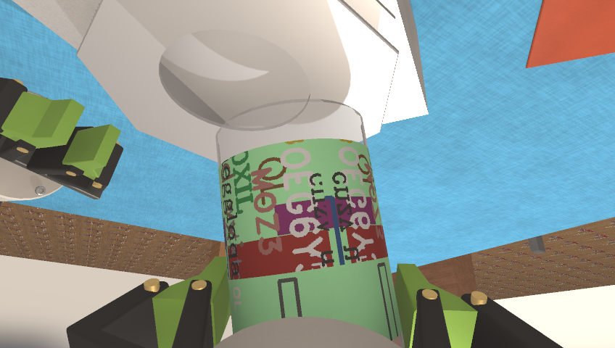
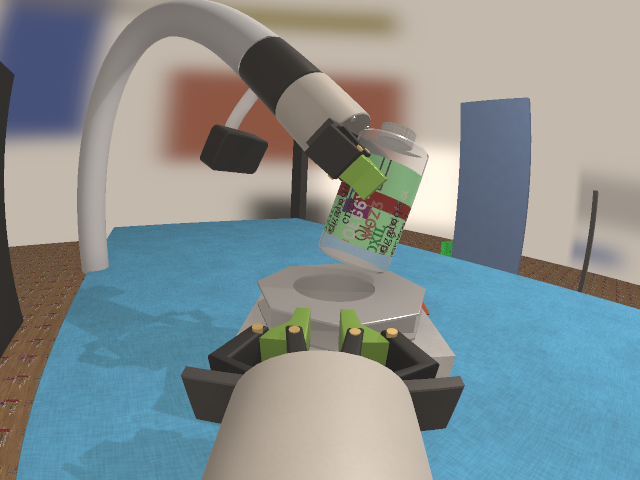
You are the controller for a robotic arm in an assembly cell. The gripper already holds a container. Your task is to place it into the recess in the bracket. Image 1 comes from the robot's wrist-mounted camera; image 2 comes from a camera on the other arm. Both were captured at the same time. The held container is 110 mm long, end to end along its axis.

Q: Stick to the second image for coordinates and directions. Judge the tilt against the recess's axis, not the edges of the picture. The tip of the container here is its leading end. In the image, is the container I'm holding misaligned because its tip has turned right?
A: No

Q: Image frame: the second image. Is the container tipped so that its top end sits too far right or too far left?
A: right

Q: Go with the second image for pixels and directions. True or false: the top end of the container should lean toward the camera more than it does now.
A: True

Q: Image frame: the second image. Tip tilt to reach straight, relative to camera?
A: 4.6° away from the camera.

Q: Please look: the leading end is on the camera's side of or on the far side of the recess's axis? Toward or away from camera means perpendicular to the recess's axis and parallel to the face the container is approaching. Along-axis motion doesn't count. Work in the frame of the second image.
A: far side

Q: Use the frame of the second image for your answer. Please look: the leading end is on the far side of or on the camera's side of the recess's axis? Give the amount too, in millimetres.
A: 19.7 mm to the far side

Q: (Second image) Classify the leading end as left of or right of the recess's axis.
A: right
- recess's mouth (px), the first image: (236, 89)
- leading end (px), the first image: (289, 128)
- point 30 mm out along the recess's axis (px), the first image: (225, 152)
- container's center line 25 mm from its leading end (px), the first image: (297, 189)
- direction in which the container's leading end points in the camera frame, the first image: [-0.14, -0.97, 0.22]
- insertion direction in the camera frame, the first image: [0.04, -0.89, 0.46]
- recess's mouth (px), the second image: (334, 285)
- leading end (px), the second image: (351, 259)
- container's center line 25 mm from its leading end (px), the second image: (363, 230)
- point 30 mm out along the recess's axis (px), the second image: (336, 246)
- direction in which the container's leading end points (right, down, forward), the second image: [-0.34, 0.93, 0.13]
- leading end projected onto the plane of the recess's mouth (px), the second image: (350, 278)
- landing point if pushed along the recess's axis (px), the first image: (291, 97)

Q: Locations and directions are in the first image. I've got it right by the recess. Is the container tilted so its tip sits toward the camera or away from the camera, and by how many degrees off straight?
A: Tip toward the camera, 12.5°

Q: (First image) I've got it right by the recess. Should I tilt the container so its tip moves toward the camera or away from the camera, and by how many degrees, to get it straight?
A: Tip away from the camera, 12.5°
